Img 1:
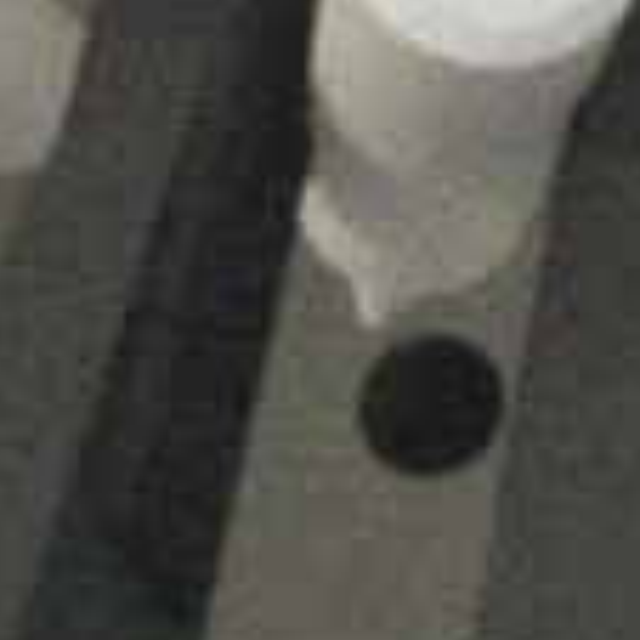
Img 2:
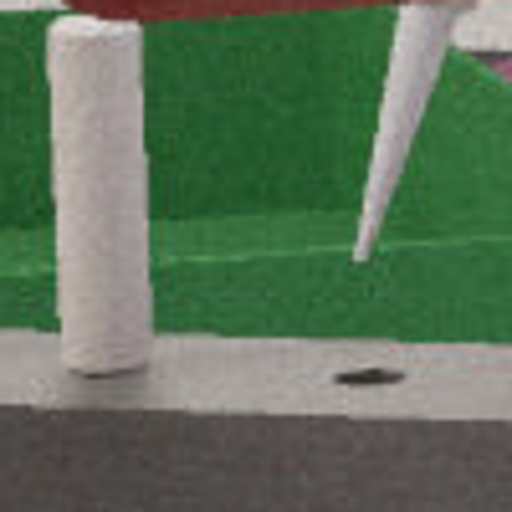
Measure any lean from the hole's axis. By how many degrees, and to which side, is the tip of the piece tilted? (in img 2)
17° to the left
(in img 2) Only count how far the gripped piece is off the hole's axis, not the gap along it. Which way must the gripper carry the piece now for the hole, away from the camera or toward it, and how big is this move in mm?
Toward the camera, 2.0 mm.
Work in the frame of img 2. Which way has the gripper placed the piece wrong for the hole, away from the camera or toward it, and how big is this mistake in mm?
Away from the camera, 2.0 mm.
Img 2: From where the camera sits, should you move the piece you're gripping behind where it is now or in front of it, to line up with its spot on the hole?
In front
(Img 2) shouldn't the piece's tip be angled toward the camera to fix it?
no
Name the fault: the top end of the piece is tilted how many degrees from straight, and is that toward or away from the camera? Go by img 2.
5 degrees away from the camera
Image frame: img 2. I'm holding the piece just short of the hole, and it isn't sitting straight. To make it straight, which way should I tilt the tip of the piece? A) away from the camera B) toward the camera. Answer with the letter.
A
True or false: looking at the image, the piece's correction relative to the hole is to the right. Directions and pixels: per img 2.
True
